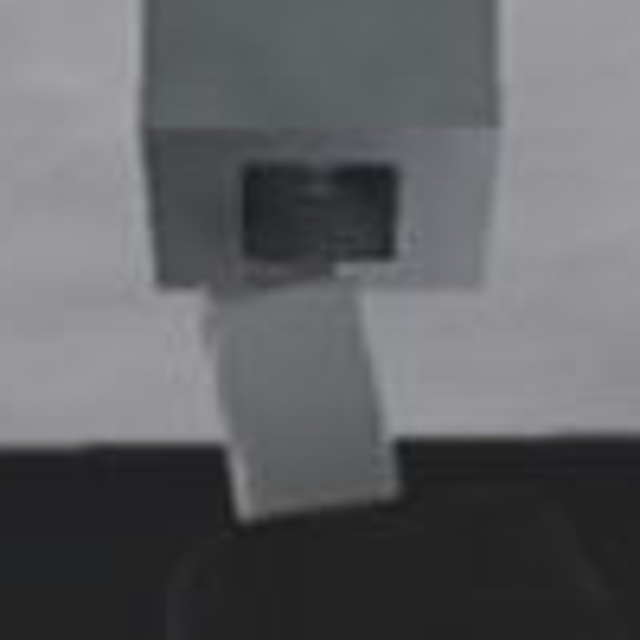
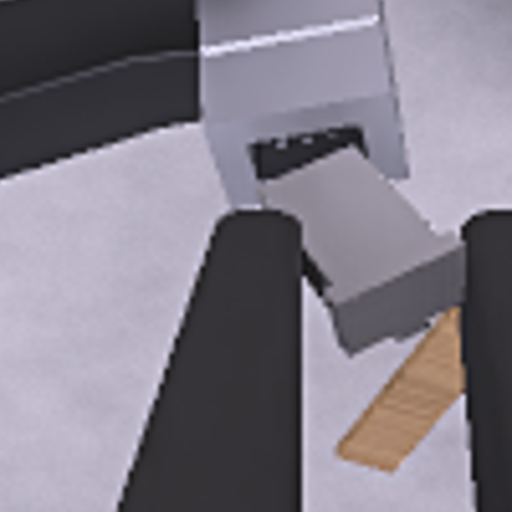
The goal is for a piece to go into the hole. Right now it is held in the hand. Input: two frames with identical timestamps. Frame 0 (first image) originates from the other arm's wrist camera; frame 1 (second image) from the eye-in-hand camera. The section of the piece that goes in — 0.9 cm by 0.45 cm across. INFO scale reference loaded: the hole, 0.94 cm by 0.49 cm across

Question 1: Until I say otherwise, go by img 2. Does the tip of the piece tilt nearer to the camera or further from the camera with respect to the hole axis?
Further

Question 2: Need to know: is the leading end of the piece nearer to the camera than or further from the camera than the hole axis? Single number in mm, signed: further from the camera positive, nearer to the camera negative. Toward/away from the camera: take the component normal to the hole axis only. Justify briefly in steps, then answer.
Img 2: tip at (310, 185), hole at (308, 153)
Img 1: tip at (270, 278), hole at (320, 214)
Let g be the gap along the axis, d the offset away from img 2's camera, and s the offset to the right in img 2
s ≈ -0.1 mm
In img 2 it looks 2.6 mm out along the axis: 0.75 g + 0.66 d = 2.6
In img 1 it looks -1.5 mm across the axis (right is positive): -0.99 d - 0.12 s = -1.5
Solving: g = 2.1 mm, d = 1.5 mm
Final answer: 1.5

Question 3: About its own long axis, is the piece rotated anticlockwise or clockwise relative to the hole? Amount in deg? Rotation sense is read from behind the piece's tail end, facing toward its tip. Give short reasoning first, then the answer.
Across its tip, its midline runs from (260, 208) to (359, 163)
Matched to the hole, that would run from (260, 210) to (359, 162)
So it's rolled about 2° clockwise
Final answer: 2° clockwise

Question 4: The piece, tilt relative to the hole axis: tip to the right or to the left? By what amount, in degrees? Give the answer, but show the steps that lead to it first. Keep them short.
Tip at (310, 185)
10 mm back along its center line: (364, 249)
If it were straight, that would be at (319, 286)
The difference has a component of 47.5 px to the right
At about 13.24 px/mm, that's 47.5 / 13.24 = 3.6 mm
Its tail end leans asin(3.6 / 10) = 21° that way, so its tip points to the left
Final answer: 21° left

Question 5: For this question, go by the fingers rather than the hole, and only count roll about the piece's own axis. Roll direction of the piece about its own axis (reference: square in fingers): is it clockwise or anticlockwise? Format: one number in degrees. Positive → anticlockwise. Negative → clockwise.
13

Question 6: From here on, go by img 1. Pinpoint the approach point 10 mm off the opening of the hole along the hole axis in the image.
(320, 541)

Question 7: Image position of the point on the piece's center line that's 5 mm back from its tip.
(305, 442)

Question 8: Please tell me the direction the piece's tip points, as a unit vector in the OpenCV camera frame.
[-0.22, -0.97, 0.14]

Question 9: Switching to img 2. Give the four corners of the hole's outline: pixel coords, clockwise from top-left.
(245, 144), (360, 123), (370, 162), (258, 182)

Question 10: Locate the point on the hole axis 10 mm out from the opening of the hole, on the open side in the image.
(317, 251)

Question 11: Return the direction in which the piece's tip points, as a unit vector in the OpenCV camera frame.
[-0.40, -0.41, 0.82]

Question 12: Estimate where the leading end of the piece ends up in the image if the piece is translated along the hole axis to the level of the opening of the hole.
(308, 166)

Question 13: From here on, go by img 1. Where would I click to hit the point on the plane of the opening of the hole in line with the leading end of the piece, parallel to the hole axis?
(270, 211)

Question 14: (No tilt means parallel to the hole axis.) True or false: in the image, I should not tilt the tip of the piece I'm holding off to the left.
True

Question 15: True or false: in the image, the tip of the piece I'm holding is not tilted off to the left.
False

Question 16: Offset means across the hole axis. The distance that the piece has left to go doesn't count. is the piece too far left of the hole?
yes

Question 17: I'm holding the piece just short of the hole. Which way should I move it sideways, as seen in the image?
Right.

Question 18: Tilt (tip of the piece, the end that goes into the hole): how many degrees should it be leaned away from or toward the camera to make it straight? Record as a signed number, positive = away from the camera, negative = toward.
23°
